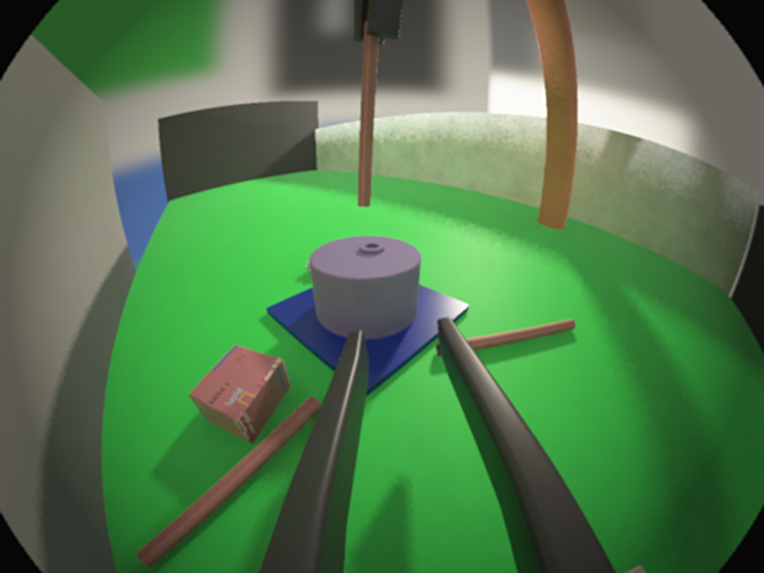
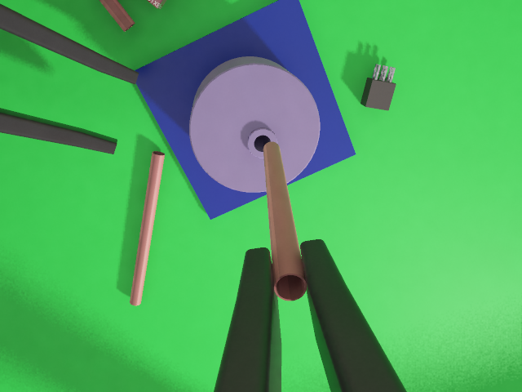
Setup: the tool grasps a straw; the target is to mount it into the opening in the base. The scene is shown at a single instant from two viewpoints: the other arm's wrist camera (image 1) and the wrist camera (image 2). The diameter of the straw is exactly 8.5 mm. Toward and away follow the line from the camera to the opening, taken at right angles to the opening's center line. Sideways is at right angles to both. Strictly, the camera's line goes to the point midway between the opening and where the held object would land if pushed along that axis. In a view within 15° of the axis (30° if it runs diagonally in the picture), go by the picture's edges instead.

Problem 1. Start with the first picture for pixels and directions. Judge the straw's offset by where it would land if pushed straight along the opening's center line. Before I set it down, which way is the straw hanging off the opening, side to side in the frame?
Left

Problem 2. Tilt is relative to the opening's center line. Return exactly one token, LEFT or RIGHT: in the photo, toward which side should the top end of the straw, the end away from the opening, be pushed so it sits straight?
LEFT

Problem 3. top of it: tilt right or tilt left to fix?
left

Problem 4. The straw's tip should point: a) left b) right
b

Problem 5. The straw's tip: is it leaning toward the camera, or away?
away

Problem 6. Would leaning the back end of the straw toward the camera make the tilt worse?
Yes
